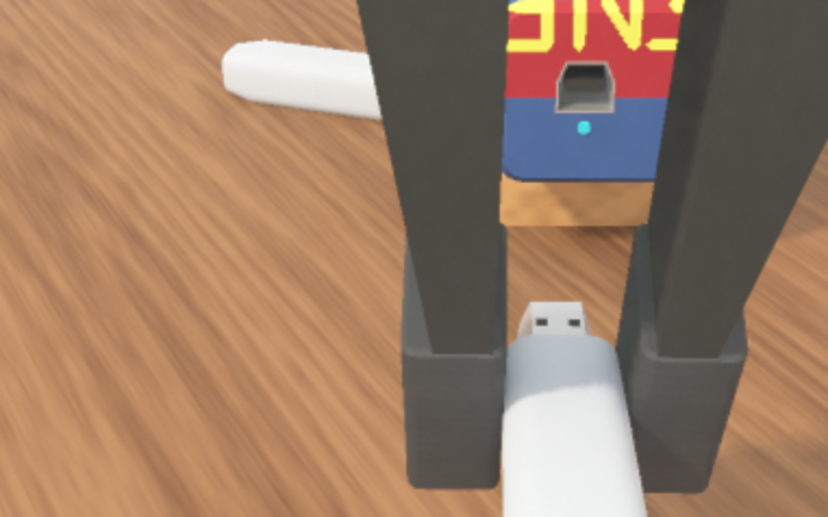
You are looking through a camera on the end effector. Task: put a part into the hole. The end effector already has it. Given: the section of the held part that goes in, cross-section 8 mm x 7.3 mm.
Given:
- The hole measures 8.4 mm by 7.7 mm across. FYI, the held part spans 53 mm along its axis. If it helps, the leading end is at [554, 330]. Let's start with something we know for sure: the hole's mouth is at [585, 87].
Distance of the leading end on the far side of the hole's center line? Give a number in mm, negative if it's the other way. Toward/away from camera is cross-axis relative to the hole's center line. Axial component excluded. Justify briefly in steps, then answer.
Leading end at [554, 330], hole at [585, 87]
Gap along the axis ≈ 73.0 mm
Pushed straight in, it lands at [535, 72]
Its miss has a component of 21.1 px to the near side
Scale that way ≈ 6.07 px/mm
Offset = 21.1 / 6.07 = 3.5 mm
Answer: -3.5
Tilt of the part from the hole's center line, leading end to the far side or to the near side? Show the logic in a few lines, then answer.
If it were straight, the part would be seen about 33° from end-on
It's seen about 25° from end-on
Its rear end leans 33 - 25 = 8° to the near side, so its leading end points to the far side
Answer: Far side
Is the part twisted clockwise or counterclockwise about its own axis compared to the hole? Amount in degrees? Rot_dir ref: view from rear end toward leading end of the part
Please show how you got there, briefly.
Across its leading end, its midline runs from [518, 330] to [589, 331]
Matched to the hole, that would run from [518, 330] to [590, 330]
So it's rolled about 1° clockwise
Answer: Clockwise, 1°
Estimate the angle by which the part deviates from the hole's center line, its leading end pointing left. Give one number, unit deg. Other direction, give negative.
1
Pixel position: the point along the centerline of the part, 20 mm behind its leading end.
[562, 415]
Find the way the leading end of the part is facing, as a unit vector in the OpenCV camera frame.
[0.00, -0.46, 0.89]
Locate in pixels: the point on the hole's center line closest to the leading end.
[622, 349]
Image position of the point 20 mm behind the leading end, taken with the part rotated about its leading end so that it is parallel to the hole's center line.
[562, 438]
